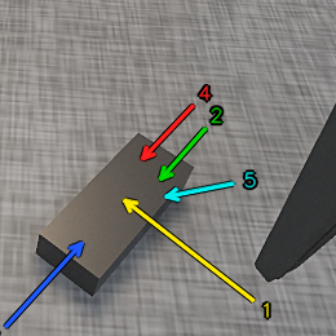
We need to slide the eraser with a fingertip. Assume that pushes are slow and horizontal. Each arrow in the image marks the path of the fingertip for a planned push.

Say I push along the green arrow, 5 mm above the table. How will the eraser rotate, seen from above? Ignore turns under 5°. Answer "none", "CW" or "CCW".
none
